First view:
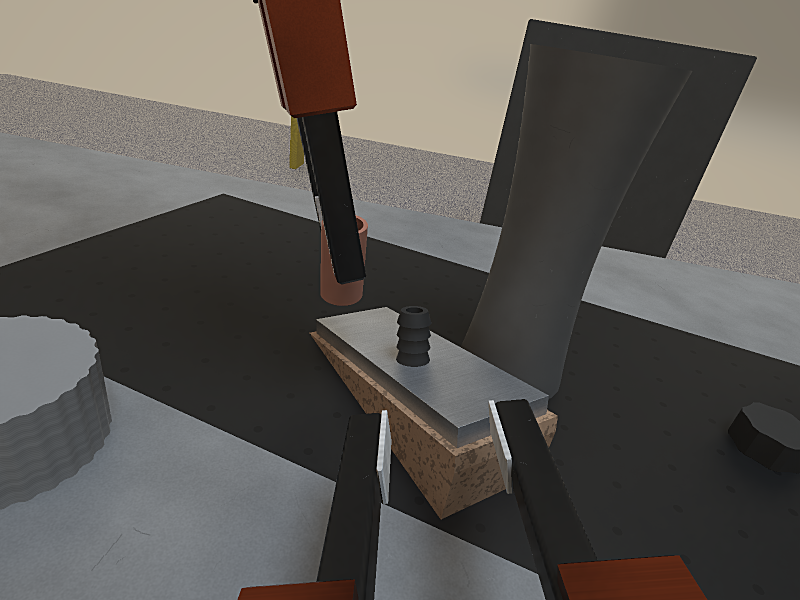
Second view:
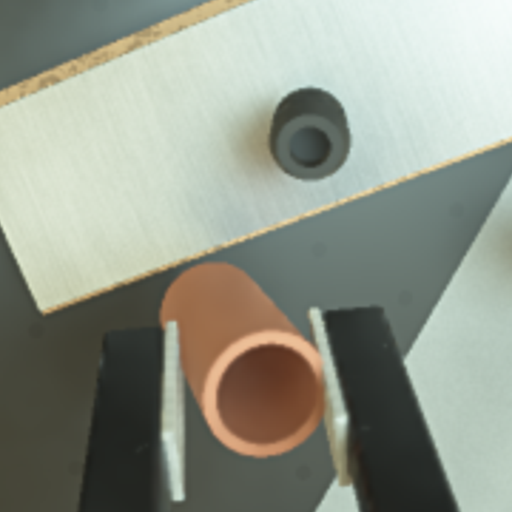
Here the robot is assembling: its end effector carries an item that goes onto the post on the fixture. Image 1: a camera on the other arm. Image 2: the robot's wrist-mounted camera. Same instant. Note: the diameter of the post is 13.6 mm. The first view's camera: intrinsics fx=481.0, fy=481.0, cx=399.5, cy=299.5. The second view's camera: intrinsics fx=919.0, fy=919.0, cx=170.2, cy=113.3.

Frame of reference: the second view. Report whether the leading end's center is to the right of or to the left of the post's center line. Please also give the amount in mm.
Left, 11.2 mm
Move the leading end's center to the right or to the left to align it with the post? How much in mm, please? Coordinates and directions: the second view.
Right, 11.2 mm
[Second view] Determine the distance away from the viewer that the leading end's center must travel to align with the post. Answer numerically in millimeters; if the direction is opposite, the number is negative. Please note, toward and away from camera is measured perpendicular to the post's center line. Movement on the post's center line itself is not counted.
-29.6
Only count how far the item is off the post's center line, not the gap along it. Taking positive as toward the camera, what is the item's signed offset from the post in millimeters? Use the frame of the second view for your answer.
-29.6 mm
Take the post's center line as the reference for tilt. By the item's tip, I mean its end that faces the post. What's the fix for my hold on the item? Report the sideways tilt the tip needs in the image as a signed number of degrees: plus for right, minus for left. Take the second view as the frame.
18°
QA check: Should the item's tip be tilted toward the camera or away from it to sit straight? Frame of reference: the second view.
The tip should be tilted 5° toward the camera.
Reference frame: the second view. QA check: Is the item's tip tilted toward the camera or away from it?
The tip is tilted 5° away from the camera.
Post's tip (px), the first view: (414, 310)
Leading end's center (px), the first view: (341, 293)
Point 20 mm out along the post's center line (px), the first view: (416, 260)
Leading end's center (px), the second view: (211, 312)
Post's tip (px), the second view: (309, 147)
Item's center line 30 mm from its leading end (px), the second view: (263, 388)
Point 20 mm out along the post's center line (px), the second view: (310, 176)
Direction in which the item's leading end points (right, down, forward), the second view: [-0.19, -0.13, 0.97]
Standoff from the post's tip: 2.9 mm
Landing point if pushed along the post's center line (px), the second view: (213, 305)
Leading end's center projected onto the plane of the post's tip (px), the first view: (341, 300)
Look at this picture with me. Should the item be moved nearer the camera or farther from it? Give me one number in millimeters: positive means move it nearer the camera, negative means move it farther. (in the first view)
+12.3 mm
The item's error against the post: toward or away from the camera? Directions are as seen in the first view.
Away
